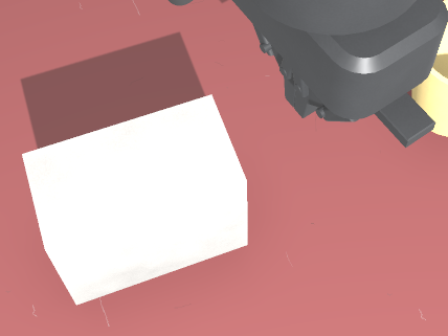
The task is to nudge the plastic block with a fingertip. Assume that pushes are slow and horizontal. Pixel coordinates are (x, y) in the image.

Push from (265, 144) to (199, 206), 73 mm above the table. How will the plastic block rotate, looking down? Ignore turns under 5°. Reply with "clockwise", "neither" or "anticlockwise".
clockwise
